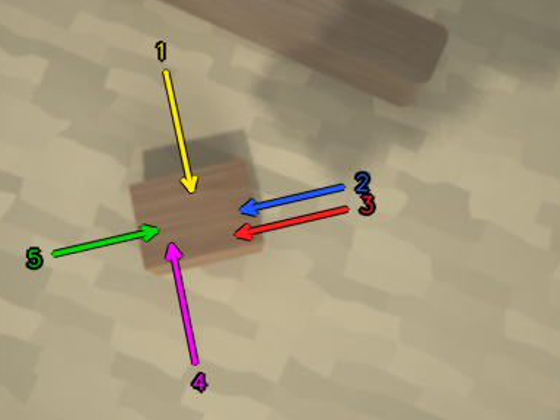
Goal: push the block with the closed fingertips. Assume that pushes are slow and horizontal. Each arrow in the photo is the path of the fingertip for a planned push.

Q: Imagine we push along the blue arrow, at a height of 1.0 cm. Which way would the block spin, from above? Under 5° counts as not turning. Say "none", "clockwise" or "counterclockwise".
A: none
